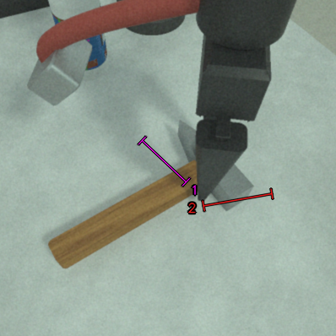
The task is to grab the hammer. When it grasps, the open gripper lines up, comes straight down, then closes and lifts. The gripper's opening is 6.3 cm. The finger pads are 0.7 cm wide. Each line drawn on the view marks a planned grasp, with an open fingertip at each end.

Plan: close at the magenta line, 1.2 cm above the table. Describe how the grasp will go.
A finger hits the hammer on the way in.
